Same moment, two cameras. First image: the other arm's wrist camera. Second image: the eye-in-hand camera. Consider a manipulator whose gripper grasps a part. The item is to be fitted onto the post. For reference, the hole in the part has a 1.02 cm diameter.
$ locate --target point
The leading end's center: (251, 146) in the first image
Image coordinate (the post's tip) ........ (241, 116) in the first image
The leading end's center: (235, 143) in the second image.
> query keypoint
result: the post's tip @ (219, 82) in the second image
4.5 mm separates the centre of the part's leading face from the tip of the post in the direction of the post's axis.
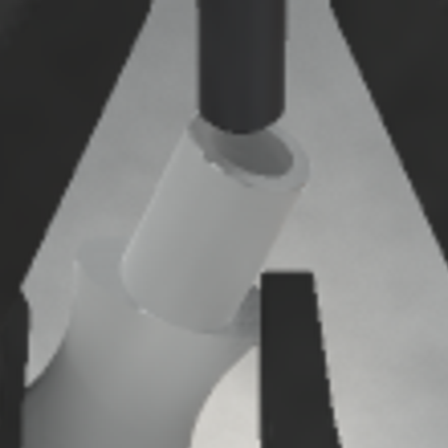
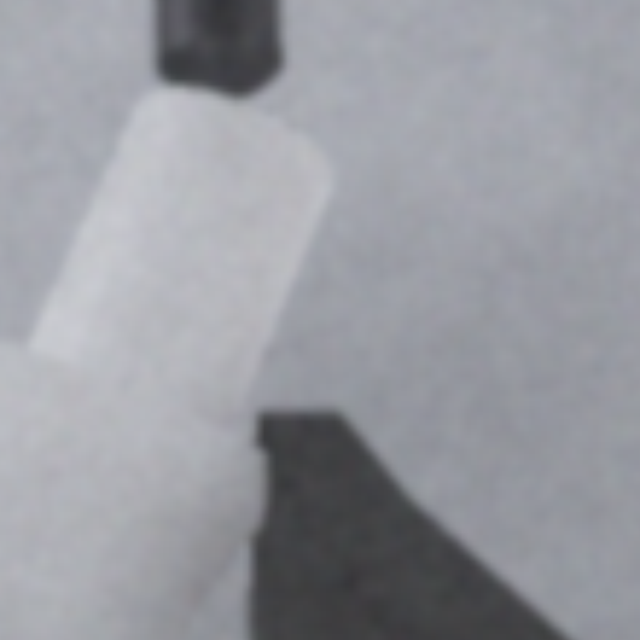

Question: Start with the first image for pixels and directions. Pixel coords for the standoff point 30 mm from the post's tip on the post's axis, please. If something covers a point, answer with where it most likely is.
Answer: (242, 327)

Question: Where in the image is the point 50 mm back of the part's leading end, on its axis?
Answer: (99, 437)

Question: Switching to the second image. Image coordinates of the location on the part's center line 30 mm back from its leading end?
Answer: (71, 521)

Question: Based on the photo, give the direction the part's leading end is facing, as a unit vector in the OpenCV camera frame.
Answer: [0.39, -0.90, 0.20]

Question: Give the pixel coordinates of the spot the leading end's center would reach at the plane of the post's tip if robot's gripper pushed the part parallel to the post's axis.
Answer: (233, 87)

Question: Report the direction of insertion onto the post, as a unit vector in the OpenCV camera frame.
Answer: [0.00, -0.97, 0.23]

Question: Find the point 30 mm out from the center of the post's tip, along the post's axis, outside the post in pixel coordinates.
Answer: (229, 487)

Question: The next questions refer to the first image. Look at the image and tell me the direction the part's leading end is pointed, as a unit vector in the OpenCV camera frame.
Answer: [0.39, -0.85, -0.36]

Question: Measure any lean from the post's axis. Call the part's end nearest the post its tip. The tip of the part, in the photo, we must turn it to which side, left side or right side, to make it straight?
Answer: left

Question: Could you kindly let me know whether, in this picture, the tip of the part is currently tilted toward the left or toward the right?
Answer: The tip is tilted toward the right.

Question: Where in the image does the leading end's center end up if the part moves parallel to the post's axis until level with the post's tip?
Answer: (251, 112)
